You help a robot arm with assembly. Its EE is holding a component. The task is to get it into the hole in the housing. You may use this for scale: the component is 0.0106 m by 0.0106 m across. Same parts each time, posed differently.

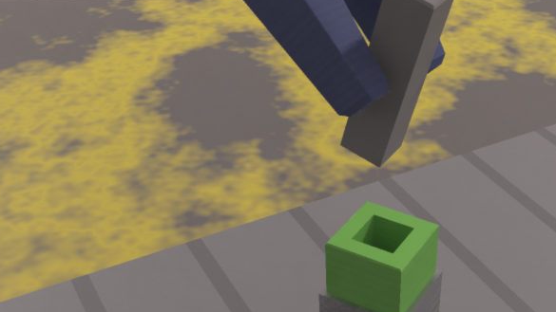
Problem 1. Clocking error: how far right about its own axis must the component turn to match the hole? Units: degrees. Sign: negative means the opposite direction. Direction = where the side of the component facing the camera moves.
0

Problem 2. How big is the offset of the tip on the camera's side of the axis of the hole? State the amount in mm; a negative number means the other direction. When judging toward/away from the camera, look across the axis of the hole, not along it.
-4.2
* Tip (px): (370, 147)
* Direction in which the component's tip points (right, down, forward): [-0.26, 0.68, 0.69]
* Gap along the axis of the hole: 22.0 mm

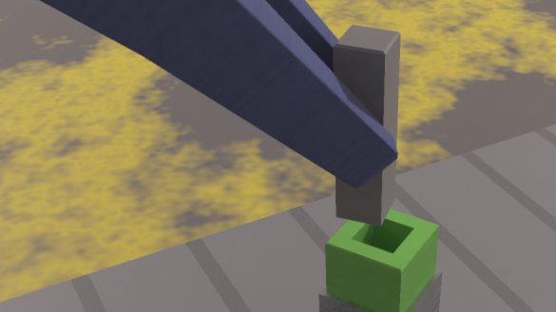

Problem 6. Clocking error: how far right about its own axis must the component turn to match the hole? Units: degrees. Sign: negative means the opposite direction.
-11

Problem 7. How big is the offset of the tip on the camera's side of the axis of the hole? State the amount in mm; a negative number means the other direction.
5.7
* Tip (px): (365, 210)
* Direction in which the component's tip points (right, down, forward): [-0.03, 0.79, 0.61]
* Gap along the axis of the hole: 11.2 mm

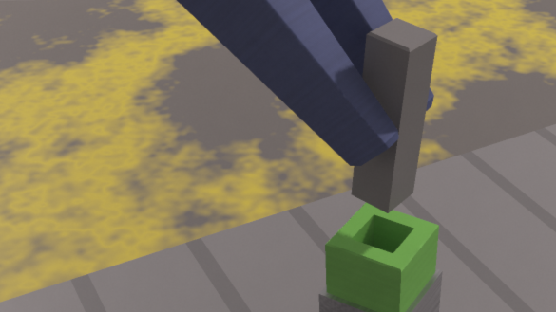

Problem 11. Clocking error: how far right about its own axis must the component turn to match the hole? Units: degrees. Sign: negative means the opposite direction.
7

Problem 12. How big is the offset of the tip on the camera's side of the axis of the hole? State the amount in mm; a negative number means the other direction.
-2.5
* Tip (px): (382, 195)
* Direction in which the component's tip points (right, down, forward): [-0.11, 0.77, 0.63]
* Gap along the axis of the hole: 9.6 mm

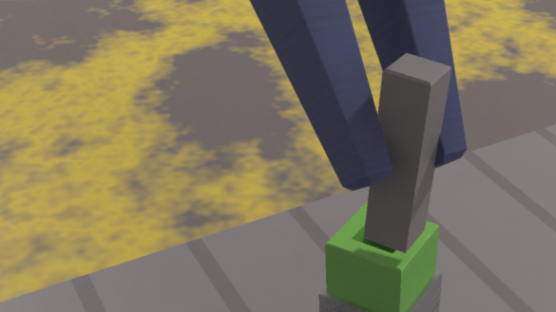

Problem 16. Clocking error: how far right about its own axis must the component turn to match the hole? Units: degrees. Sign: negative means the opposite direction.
-2

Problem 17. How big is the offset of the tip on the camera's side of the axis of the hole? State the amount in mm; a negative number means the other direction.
7.6
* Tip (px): (394, 235)
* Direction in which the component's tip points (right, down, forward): [-0.11, 0.81, 0.58]
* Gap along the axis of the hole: 5.5 mm

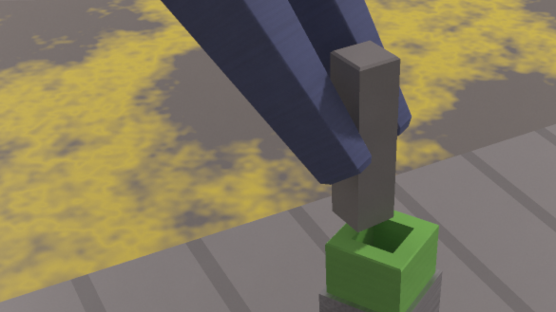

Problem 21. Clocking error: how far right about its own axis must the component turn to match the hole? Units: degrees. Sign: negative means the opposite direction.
24

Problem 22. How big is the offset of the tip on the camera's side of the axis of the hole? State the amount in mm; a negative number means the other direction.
-1.9
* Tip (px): (362, 215)
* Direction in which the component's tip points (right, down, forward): [-0.04, 0.80, 0.60]
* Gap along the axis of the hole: 3.8 mm

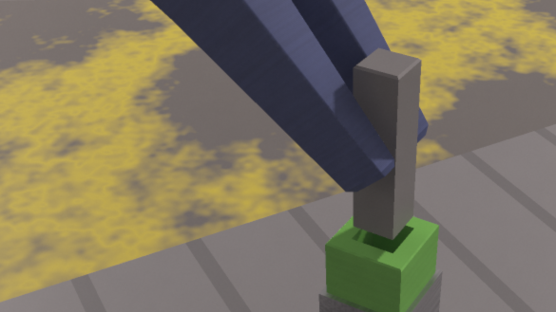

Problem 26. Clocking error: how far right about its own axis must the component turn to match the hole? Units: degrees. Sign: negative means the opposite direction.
0

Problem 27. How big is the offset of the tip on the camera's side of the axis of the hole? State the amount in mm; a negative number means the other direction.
0.0
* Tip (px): (383, 222)
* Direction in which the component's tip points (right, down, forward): [-0.03, 0.79, 0.61]
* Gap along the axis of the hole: 3.2 mm

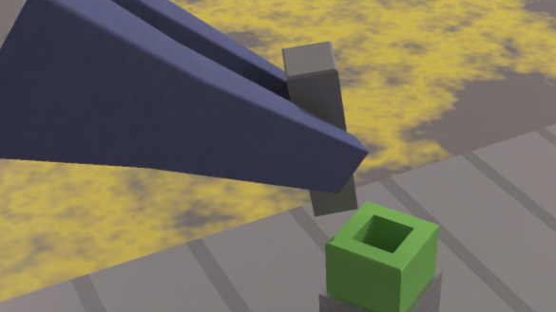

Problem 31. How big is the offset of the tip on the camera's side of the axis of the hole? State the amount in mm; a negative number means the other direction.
-6.9
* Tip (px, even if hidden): (333, 198)
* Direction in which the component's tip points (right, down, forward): [0.06, 0.66, 0.75]
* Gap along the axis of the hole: 5.4 mm
